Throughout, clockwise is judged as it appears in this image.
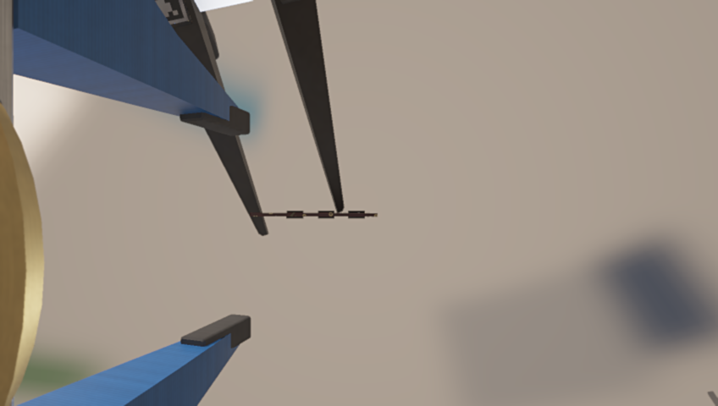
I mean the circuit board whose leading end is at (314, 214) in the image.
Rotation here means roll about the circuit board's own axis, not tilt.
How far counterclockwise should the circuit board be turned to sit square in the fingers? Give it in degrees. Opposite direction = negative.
17.4

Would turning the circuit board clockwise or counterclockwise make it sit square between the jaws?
Counterclockwise
